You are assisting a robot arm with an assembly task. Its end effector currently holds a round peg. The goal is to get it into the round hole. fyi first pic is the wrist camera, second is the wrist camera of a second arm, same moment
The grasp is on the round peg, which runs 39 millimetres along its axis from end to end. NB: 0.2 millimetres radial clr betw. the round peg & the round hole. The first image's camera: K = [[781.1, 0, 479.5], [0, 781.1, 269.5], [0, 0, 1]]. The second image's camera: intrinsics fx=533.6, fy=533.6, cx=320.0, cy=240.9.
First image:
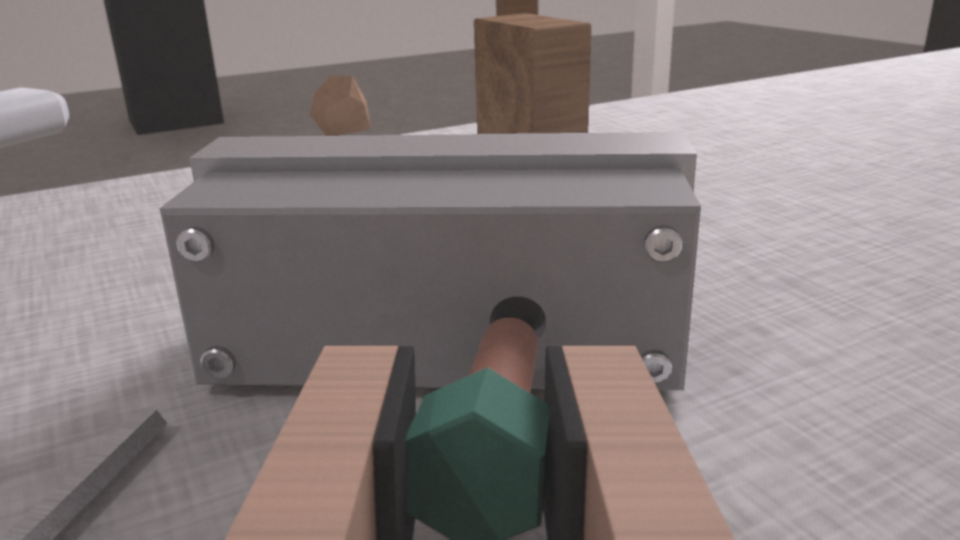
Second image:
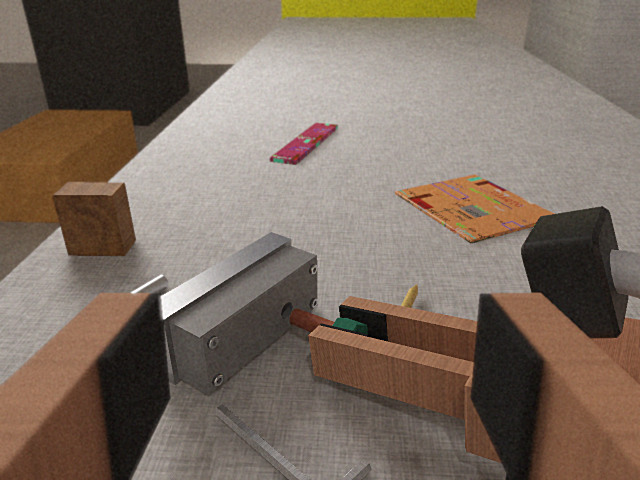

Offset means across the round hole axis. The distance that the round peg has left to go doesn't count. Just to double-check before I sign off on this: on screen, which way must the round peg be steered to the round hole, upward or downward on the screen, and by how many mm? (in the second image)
Upward, 1.1 mm
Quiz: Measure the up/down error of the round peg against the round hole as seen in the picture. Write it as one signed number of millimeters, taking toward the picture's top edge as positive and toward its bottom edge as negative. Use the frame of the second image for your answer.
-1.1 mm
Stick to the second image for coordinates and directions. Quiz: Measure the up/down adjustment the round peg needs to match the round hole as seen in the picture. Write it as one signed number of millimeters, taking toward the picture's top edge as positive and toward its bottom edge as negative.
+1.1 mm
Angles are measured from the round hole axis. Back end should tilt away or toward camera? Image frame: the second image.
away
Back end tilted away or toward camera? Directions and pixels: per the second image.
toward
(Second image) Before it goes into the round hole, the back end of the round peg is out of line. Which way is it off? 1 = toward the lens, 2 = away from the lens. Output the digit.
1
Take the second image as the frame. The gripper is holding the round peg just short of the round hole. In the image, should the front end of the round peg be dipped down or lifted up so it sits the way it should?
up
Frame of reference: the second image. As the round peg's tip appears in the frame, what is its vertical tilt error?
Tip tilted down
